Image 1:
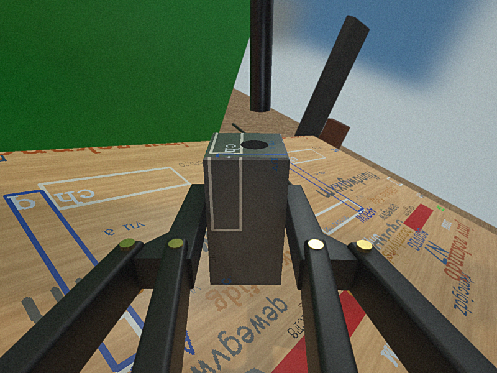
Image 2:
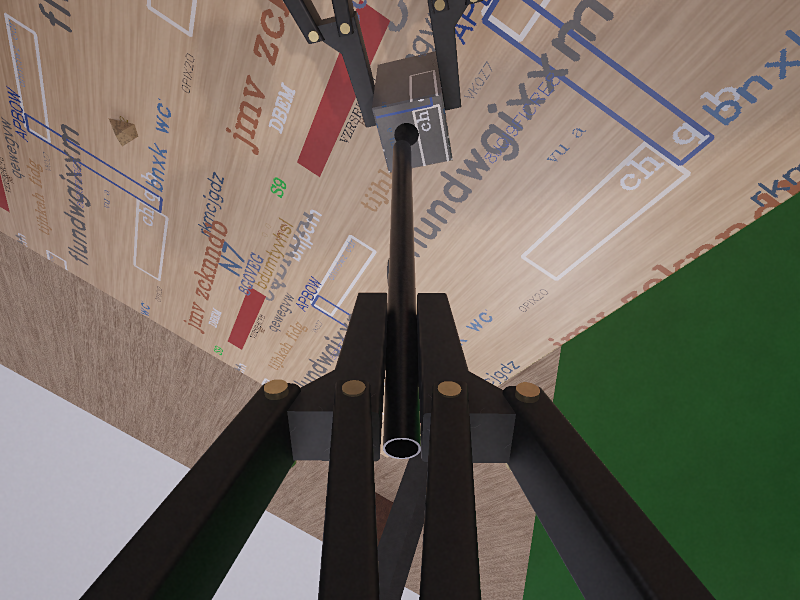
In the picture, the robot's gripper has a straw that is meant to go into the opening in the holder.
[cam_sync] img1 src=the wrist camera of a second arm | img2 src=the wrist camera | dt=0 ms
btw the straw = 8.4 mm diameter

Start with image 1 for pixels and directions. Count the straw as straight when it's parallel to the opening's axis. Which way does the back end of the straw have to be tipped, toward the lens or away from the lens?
Away from the lens
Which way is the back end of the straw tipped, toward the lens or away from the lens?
Toward the lens
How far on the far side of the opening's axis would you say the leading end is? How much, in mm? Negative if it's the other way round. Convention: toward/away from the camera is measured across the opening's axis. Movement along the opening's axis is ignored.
-0.4
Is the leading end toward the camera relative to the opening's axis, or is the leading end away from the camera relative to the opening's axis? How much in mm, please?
0.4 mm toward
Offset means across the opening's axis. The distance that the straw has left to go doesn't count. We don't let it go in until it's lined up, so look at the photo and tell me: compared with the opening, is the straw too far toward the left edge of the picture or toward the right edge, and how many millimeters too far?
Toward the right edge, 2.0 mm
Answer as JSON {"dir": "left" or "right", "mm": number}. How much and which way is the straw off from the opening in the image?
{"dir": "right", "mm": 2.0}
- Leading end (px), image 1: (260,109)
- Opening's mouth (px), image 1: (254,144)
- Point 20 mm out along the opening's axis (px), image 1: (255,96)
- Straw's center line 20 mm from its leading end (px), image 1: (261,56)
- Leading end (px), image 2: (402,148)
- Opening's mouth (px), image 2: (406,135)
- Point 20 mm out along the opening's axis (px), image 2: (406,153)
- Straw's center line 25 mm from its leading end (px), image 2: (402,173)
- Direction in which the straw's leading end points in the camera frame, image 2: [0.01, -0.65, 0.76]
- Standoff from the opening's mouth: 15.1 mm
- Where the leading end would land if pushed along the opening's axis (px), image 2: (402,134)
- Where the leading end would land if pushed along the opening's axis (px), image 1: (259,145)
